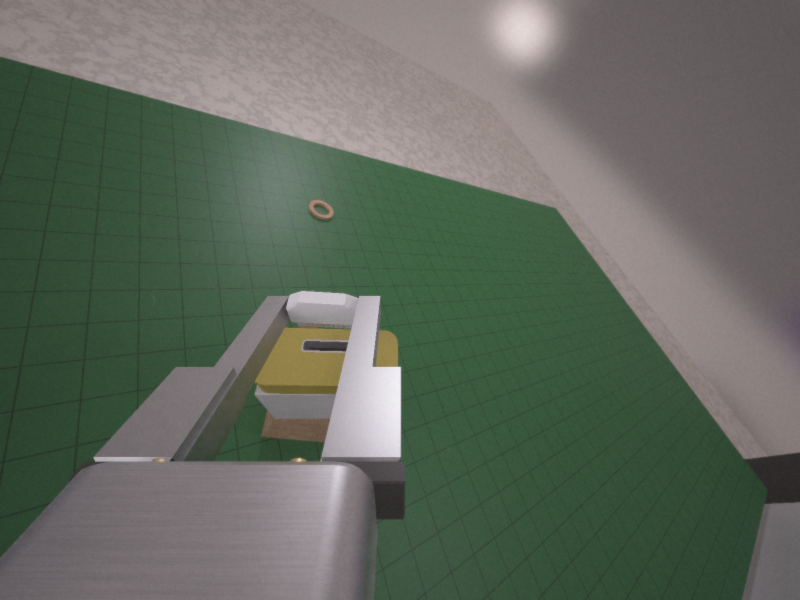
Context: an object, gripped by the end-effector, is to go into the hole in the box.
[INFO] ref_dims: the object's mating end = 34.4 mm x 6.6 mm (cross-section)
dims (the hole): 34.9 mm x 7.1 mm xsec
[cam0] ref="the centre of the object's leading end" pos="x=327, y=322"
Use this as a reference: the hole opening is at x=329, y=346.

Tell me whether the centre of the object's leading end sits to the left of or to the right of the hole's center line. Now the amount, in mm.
right, 1.1 mm

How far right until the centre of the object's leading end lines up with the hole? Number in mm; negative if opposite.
-1.1

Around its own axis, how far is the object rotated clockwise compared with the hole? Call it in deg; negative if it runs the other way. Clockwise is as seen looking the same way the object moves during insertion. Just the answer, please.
1

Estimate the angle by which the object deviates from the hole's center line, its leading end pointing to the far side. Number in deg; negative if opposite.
2

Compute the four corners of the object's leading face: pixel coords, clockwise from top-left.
x=298, y=316, x=356, y=319, x=355, y=329, x=296, y=326

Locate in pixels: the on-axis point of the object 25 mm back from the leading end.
x=322, y=298

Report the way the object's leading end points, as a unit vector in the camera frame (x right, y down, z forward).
[-0.10, 0.56, 0.82]

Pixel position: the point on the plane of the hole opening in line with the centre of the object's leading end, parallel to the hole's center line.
x=331, y=346

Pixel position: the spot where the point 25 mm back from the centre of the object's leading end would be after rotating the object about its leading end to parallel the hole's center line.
x=322, y=297

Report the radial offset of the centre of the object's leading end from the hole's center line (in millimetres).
1.1 mm
